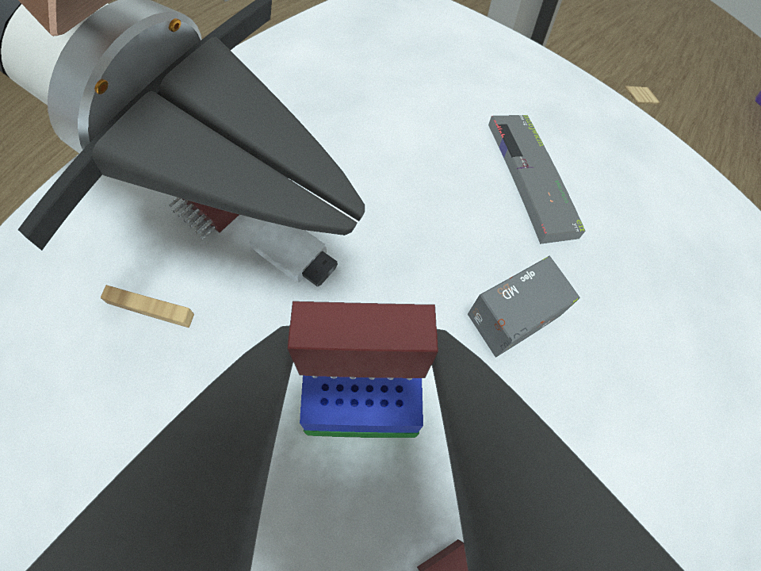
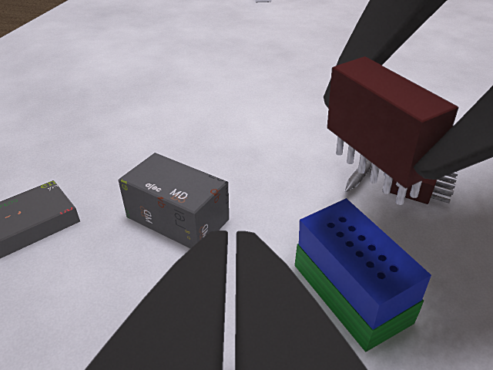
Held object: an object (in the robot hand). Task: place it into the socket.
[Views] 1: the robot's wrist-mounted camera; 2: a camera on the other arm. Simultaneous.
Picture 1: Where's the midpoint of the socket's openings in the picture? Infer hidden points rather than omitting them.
(362, 395)
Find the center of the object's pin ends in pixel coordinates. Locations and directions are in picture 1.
(362, 367)
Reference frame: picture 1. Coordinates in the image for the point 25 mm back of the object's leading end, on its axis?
(363, 331)
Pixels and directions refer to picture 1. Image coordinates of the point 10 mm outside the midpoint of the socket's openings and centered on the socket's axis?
(362, 387)
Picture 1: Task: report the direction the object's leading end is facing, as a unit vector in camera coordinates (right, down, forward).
[-0.04, 0.49, 0.87]
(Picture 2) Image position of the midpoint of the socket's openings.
(360, 245)
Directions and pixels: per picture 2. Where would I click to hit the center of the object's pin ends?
(374, 173)
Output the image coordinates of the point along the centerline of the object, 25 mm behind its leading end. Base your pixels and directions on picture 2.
(388, 95)
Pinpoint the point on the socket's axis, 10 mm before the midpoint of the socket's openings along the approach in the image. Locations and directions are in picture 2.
(364, 224)
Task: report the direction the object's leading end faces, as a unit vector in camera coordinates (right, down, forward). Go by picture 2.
[0.05, 0.75, 0.66]
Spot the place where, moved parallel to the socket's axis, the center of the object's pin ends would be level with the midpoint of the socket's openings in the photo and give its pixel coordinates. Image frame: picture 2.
(361, 245)
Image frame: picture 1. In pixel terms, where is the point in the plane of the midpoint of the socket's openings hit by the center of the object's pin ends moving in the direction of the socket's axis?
(362, 395)
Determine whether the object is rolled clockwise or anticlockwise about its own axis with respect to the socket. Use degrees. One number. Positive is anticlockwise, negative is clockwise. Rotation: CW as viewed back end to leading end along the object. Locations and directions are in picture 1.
0
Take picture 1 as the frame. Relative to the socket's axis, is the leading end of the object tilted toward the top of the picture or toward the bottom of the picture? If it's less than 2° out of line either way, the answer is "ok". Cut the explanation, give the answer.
ok
